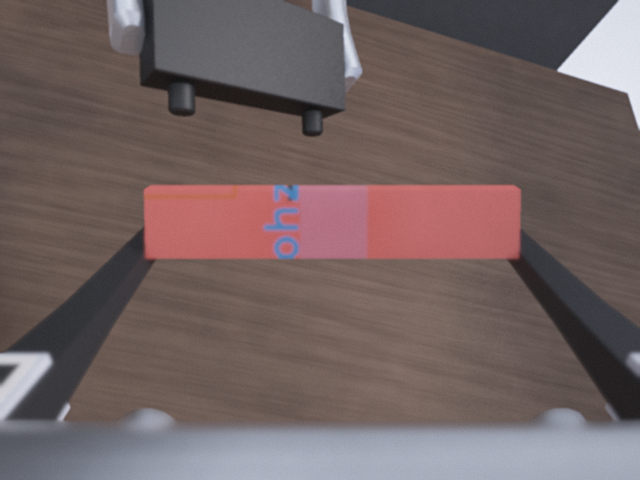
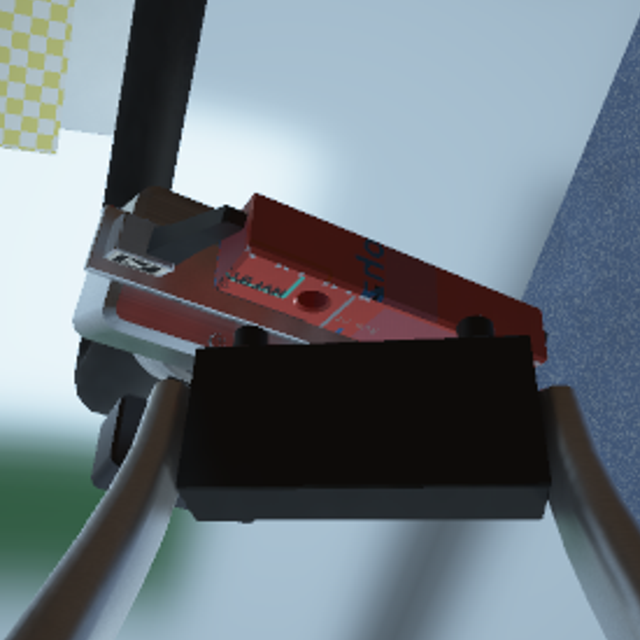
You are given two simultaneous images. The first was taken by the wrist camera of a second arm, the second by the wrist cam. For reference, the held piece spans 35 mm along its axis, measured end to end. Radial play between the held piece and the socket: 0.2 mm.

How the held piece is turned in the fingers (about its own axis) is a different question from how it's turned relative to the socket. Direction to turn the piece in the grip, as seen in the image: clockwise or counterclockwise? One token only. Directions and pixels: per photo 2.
clockwise
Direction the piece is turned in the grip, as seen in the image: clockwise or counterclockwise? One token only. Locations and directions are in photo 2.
counterclockwise
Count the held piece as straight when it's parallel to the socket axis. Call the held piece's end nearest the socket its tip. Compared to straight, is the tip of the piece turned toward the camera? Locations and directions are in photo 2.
No
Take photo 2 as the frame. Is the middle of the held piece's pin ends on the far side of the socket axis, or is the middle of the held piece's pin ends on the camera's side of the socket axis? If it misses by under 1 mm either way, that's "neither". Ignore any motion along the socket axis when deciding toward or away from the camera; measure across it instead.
Camera's side
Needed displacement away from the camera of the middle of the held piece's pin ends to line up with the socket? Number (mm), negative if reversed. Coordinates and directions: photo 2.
31.0
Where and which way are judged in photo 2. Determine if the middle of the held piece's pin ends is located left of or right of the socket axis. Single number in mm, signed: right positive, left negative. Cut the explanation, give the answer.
-6.1
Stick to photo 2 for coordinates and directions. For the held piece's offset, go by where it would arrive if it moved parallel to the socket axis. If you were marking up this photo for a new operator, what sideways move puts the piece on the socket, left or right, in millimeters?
Right, 6.1 mm
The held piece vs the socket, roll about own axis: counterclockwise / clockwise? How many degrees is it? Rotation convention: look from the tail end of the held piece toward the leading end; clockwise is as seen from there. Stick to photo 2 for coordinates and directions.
Counterclockwise, 38 degrees
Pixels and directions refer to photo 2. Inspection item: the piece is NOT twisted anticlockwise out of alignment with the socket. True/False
False
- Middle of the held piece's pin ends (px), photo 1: (254, 125)
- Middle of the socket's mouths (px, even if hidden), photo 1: (333, 187)
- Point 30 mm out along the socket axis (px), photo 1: (334, 59)
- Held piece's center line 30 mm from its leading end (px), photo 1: (251, 21)
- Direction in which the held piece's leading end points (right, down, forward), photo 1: [0.02, 1.00, 0.01]
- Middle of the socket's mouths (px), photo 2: (390, 330)
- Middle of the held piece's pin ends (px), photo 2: (360, 328)
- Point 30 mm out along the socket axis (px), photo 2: (391, 448)
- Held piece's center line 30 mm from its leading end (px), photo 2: (359, 474)
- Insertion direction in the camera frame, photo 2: [0.06, -0.83, 0.56]
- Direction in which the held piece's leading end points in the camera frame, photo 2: [0.06, -0.80, 0.59]
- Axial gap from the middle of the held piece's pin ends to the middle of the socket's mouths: 19.6 mm
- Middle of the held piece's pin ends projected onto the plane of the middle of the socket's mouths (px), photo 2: (361, 247)
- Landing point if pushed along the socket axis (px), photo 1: (254, 193)
